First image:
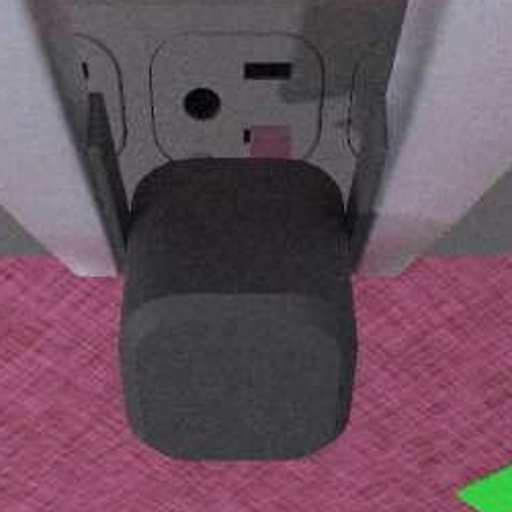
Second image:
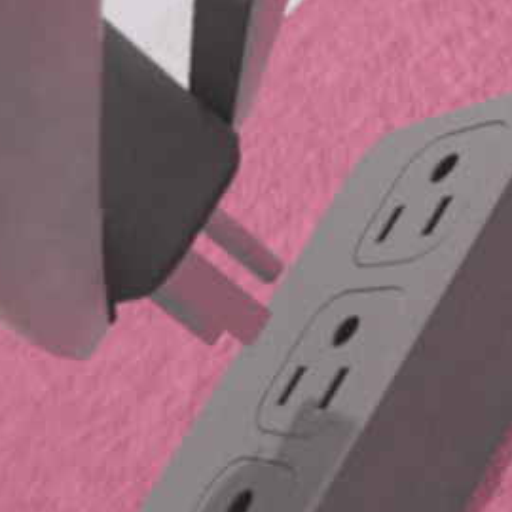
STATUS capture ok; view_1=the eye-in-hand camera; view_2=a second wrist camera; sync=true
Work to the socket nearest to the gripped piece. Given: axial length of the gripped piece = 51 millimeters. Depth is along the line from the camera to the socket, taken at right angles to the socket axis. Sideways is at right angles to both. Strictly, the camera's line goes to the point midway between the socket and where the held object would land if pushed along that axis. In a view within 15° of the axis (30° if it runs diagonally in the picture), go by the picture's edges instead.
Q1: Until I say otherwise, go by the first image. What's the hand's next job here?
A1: It's lined up and straight, so guide it straight in.
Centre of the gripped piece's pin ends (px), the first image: (237,161)
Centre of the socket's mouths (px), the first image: (237,104)
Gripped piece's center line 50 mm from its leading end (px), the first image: (238,393)
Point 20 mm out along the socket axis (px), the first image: (237,177)
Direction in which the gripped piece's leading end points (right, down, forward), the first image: [0.00, -0.77, 0.64]
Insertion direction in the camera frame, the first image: [0.00, -0.77, 0.64]
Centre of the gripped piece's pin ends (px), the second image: (257,304)
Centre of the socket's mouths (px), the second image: (326,360)
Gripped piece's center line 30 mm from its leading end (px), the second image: (110,185)
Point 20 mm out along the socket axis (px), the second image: (237,287)
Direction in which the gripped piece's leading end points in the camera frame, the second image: [0.76, 0.55, 0.35]
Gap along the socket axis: 15 mm
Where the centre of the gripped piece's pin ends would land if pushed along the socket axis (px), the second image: (325,360)
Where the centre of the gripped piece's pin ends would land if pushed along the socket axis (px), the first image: (237,106)
